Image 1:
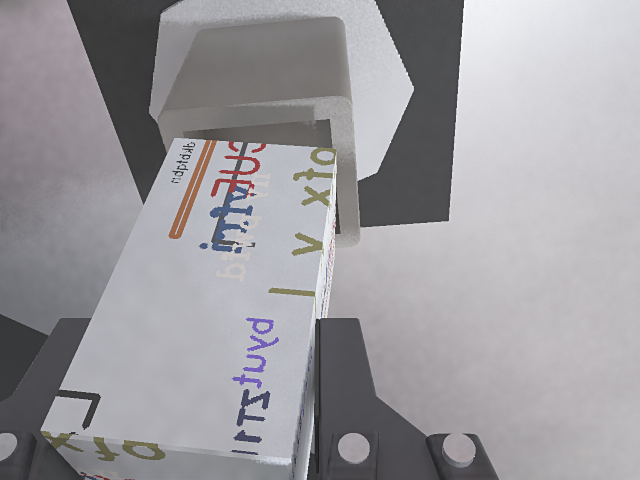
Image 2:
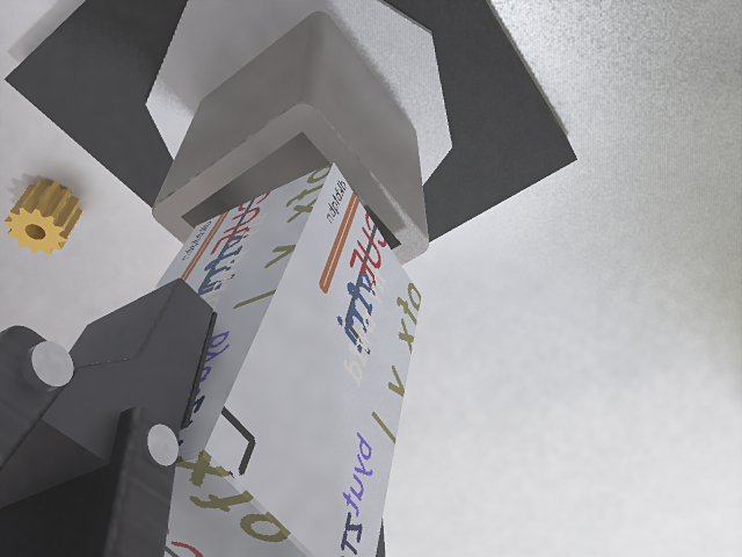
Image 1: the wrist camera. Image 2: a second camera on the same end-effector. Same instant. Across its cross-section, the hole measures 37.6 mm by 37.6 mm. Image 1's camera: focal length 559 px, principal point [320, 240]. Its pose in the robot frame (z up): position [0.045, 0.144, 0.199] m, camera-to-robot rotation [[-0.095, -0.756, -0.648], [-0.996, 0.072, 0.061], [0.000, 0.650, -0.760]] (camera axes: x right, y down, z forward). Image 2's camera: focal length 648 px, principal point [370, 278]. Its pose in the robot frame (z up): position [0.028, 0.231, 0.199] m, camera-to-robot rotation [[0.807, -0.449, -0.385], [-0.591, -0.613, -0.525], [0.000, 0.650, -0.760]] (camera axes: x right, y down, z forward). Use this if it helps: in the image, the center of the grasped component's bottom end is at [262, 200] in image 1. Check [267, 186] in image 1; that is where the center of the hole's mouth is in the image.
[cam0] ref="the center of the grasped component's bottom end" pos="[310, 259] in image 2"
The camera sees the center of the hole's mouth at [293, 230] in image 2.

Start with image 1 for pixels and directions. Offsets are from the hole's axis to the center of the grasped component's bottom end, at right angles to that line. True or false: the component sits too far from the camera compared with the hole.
False

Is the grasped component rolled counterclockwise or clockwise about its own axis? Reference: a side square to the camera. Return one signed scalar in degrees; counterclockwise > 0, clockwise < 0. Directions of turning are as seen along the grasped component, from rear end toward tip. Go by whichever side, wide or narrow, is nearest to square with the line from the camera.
15

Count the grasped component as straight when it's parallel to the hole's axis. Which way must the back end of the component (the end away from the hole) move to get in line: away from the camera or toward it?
Toward it

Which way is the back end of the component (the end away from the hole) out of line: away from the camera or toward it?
Away from the camera

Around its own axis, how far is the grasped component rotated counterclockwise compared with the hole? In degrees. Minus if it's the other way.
-5

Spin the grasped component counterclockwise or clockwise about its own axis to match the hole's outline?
Counterclockwise

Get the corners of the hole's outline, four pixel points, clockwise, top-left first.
[182, 131], [329, 118], [340, 233], [214, 242]

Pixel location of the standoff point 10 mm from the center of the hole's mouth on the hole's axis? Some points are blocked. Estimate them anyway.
[264, 208]

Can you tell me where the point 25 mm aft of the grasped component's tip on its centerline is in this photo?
[241, 280]

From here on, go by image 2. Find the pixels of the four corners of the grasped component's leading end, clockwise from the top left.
[200, 225], [333, 163], [418, 293], [291, 336]

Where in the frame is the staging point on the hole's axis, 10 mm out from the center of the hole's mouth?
[289, 256]

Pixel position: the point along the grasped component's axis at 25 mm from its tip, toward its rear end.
[277, 338]

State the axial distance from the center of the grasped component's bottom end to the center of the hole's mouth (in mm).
14.8

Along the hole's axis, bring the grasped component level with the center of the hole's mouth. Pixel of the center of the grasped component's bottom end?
[314, 220]

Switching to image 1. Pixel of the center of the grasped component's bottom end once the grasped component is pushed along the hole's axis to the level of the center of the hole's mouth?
[266, 167]

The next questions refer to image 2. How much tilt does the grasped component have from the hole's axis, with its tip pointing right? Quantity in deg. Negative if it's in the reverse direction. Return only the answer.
10
